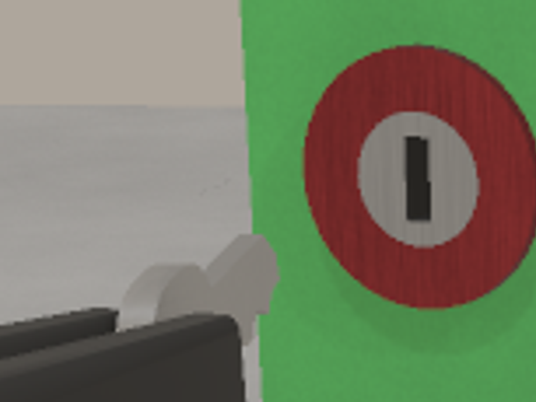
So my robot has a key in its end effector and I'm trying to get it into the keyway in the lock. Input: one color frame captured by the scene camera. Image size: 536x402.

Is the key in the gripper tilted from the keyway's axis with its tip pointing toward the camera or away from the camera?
Away

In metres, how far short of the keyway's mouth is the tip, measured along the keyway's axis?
0.0304 m

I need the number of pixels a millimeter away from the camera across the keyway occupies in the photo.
7.9

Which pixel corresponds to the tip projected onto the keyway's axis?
(272, 224)

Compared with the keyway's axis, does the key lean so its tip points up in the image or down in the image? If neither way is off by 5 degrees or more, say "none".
Up

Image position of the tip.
(265, 266)

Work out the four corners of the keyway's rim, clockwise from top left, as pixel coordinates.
(403, 136), (428, 137), (431, 222), (407, 221)

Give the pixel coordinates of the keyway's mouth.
(417, 179)

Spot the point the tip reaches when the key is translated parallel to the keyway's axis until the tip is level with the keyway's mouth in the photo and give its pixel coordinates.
(411, 218)

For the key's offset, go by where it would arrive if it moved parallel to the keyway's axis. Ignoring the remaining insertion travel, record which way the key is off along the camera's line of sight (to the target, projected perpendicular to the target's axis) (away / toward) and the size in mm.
Away, 2.4 mm

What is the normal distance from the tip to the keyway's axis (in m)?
0.0045 m

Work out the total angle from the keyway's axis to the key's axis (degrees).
16 degrees
